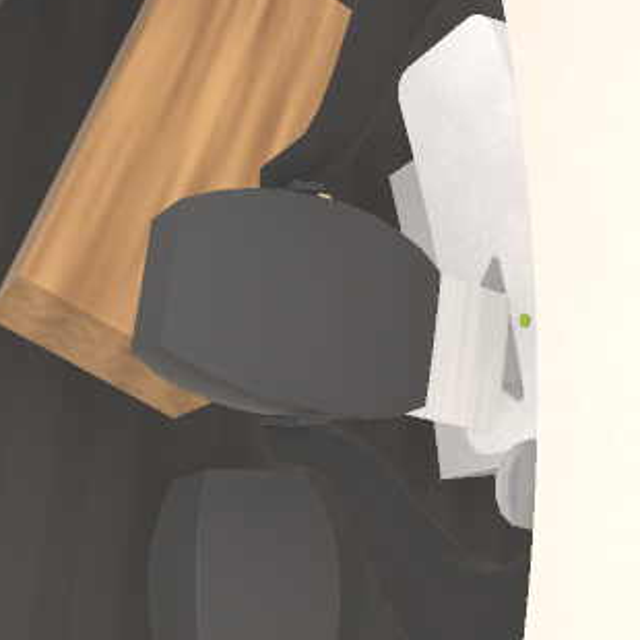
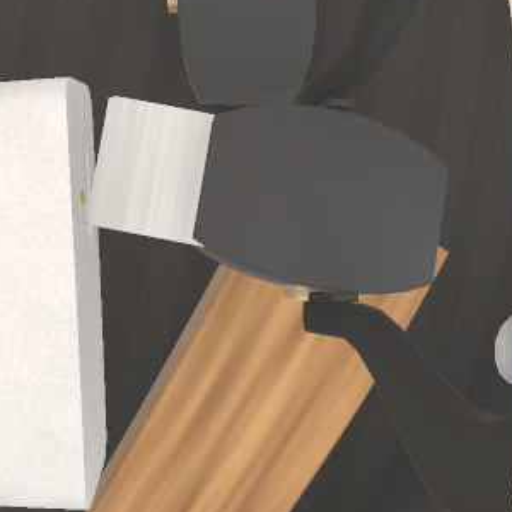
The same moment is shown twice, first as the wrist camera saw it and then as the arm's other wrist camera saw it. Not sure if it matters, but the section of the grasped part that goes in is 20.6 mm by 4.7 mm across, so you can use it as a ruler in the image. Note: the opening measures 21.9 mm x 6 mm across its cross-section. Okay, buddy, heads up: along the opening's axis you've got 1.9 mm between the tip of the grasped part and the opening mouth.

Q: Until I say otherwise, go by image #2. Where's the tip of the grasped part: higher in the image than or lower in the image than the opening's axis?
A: higher

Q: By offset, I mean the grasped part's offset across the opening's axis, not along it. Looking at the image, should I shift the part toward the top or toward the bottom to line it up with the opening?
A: Shift it toward the bottom of the image.

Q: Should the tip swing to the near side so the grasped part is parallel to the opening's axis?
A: no

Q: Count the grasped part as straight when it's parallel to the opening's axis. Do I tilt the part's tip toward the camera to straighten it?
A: No.

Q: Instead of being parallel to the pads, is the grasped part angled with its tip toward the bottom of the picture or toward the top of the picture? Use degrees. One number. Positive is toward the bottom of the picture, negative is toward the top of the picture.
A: -10.2

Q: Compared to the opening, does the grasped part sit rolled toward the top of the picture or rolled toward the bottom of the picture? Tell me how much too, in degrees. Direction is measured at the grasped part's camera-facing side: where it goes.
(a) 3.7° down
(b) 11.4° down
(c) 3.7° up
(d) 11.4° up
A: d

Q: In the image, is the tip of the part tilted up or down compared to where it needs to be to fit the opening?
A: up

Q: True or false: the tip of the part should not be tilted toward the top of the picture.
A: True

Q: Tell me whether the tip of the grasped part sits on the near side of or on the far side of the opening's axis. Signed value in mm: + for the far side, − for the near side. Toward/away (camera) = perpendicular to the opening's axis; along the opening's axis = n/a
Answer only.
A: -0.3
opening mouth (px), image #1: [497, 331]
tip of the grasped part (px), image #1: [494, 365]
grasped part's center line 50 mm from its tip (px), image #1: [190, 286]
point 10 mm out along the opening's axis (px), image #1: [451, 329]
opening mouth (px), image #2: [87, 194]
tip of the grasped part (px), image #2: [97, 160]
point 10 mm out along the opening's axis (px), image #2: [151, 192]
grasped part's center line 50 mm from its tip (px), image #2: [399, 222]
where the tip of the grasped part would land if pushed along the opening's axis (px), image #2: [85, 161]
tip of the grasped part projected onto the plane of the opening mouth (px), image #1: [503, 365]
